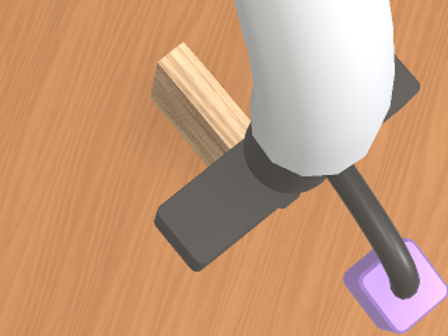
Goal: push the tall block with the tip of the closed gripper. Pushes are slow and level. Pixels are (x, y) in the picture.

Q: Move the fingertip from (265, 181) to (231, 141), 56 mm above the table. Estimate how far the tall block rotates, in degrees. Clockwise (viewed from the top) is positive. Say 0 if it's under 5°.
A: 0
